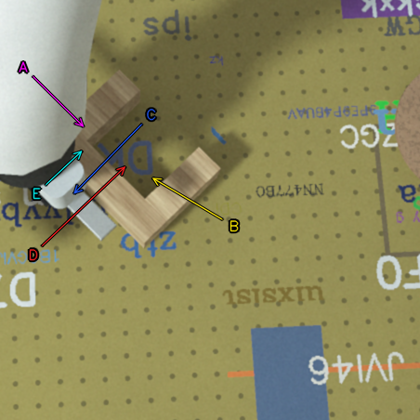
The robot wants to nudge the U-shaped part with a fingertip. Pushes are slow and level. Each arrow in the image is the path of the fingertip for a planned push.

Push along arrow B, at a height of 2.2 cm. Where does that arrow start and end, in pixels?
From (222, 219) to (153, 178)

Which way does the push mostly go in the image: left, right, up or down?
left

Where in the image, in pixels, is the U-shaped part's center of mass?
(124, 166)

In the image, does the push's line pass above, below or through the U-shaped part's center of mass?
Through it

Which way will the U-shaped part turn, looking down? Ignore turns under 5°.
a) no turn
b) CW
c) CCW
a
